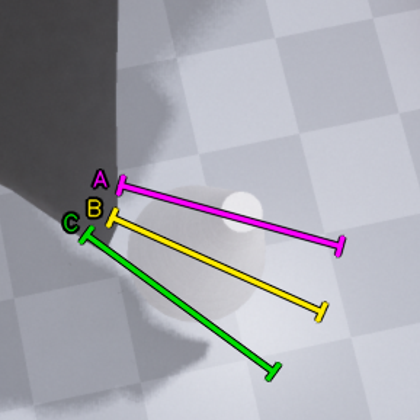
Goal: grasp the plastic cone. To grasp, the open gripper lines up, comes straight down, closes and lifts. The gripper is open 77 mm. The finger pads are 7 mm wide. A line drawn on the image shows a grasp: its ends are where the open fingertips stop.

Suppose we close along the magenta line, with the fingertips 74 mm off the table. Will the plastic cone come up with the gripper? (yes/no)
yes
